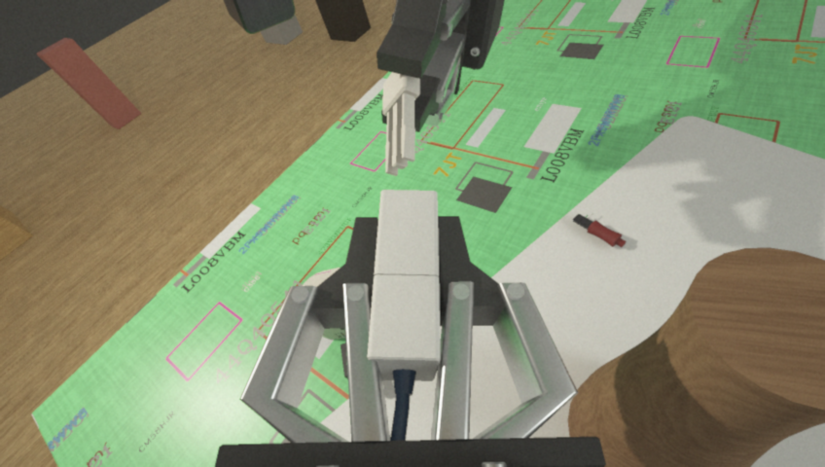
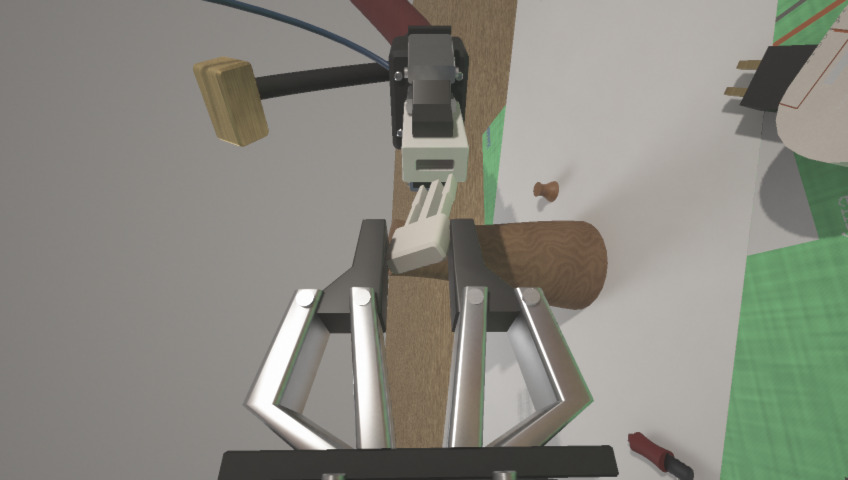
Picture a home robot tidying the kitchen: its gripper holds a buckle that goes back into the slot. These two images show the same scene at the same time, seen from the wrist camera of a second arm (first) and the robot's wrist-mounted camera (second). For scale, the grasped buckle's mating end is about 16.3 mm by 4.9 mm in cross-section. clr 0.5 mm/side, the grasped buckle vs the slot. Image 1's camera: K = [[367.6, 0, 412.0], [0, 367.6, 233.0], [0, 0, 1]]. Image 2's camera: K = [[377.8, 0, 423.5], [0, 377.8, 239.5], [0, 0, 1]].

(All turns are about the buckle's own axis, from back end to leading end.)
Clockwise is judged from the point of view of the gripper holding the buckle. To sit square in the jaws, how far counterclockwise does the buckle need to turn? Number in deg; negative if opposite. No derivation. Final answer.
-30

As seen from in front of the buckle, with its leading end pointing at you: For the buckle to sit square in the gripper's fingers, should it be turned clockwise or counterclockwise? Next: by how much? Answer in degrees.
30° counterclockwise
